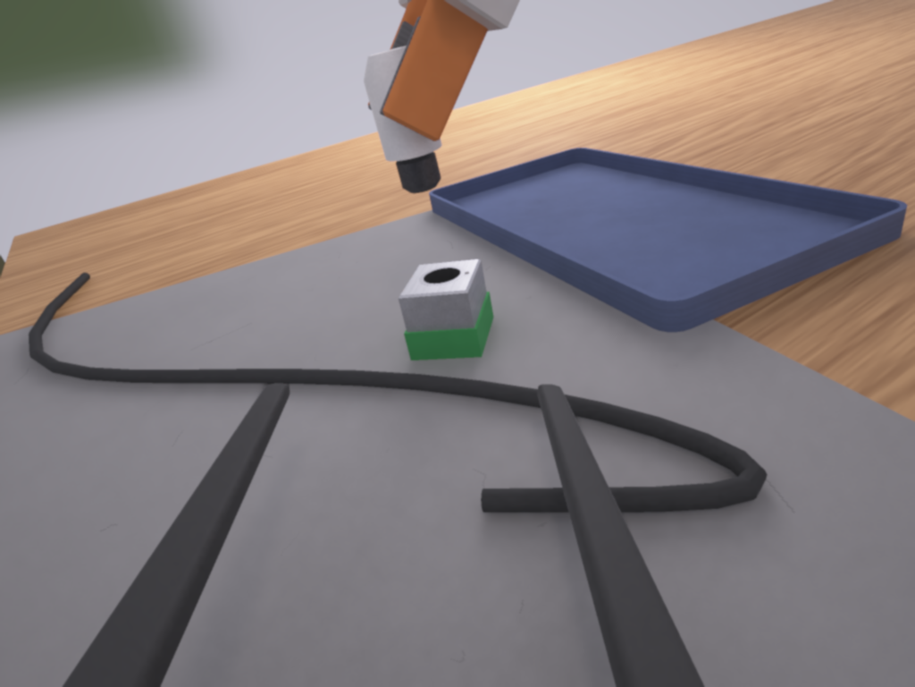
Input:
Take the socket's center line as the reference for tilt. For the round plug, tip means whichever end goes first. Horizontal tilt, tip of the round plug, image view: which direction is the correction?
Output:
Left
